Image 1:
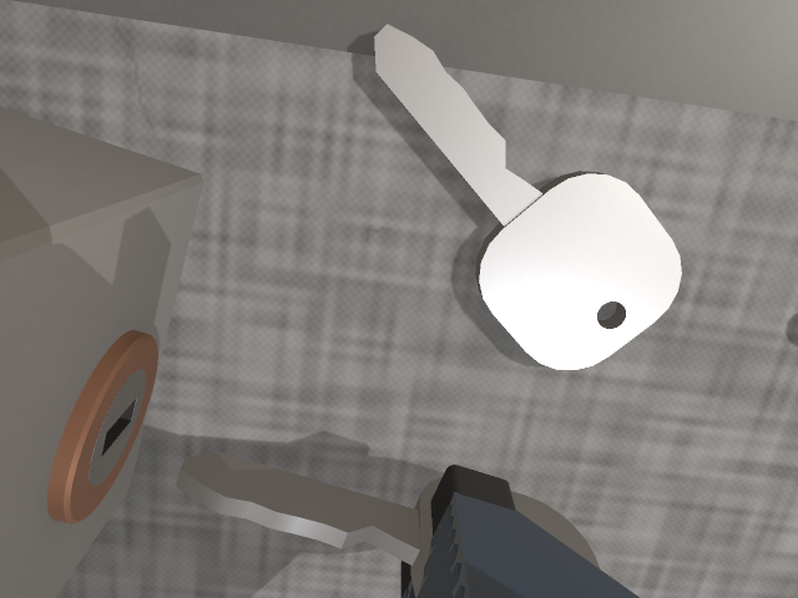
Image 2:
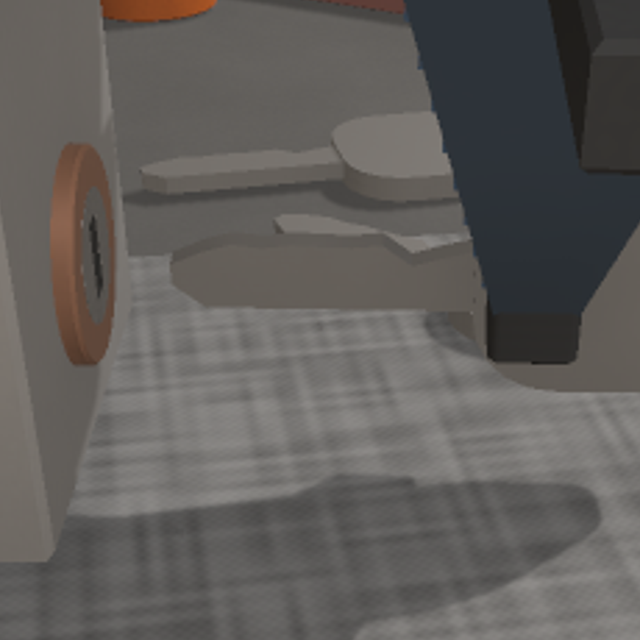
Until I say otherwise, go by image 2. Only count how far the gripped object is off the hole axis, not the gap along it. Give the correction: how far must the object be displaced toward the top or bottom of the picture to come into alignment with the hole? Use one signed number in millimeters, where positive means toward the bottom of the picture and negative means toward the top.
-1.0 mm
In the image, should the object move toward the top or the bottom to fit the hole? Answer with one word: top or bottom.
top
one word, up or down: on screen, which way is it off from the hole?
down
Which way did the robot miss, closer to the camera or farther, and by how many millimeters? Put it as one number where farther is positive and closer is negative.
-3.1 mm
